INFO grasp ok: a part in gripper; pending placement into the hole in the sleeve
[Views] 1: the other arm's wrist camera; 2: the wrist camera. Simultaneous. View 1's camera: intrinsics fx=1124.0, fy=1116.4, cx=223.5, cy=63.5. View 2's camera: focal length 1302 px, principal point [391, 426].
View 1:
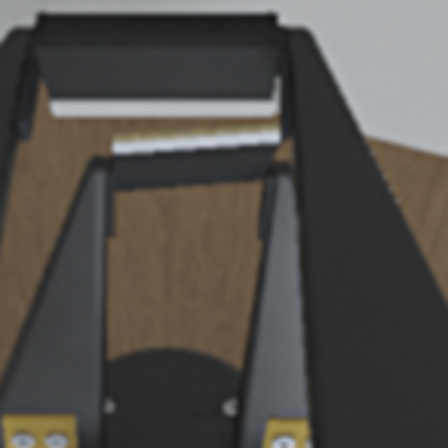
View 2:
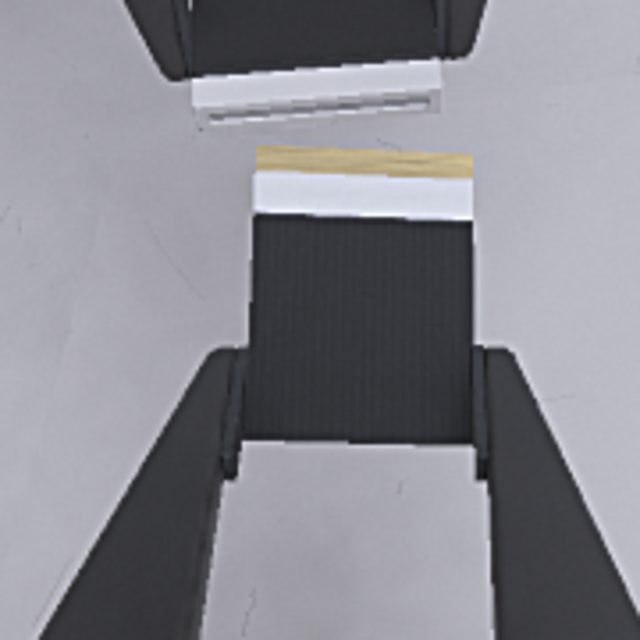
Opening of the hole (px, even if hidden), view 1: [163, 99]
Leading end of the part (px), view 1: [202, 129]
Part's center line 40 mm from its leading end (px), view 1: [190, 184]
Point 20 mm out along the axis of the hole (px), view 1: [169, 150]
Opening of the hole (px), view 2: [319, 110]
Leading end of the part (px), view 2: [365, 150]
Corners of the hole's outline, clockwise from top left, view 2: [209, 115], [427, 98], [427, 105], [211, 122]
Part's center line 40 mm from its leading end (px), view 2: [360, 430]
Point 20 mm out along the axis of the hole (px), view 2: [325, 228]
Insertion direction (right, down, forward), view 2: [-0.07, -0.90, 0.44]
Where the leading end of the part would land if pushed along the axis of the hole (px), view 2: [361, 101]
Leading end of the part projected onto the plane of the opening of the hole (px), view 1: [201, 106]
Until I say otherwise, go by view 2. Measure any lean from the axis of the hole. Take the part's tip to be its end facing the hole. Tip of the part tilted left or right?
Right
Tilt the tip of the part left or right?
Left
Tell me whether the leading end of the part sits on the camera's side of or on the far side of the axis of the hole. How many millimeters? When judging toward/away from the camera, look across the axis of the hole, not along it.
Camera's side, 1.4 mm
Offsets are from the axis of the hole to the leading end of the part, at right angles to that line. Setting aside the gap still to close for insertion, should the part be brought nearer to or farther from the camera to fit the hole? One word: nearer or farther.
farther
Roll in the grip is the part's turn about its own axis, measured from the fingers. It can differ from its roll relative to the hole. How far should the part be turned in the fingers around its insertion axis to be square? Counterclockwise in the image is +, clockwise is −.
6°
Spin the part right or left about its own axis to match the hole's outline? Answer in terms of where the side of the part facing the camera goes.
Left
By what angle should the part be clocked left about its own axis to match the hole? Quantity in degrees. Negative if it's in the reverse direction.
6
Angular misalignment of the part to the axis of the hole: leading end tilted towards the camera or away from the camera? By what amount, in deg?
Towards, 9°
